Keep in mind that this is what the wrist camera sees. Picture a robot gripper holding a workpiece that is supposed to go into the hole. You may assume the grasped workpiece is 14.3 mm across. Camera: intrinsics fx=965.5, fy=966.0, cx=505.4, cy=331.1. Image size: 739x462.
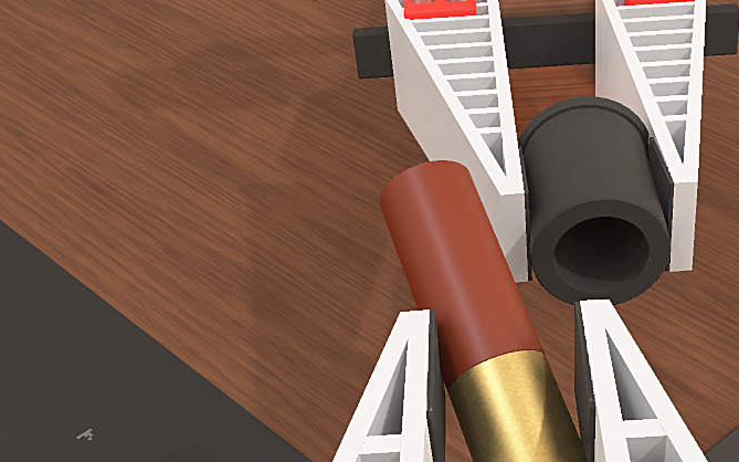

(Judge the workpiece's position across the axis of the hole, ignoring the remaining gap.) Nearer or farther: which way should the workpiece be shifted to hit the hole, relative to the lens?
Farther

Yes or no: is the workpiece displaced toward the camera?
Yes

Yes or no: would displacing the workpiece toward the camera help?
No

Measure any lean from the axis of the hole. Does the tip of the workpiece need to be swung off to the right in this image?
Yes.

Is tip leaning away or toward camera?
toward

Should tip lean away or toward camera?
away

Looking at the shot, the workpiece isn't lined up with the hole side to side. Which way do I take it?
Right

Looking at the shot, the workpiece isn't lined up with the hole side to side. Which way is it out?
Left

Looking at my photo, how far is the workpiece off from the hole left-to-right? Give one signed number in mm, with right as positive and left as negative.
-26.7 mm
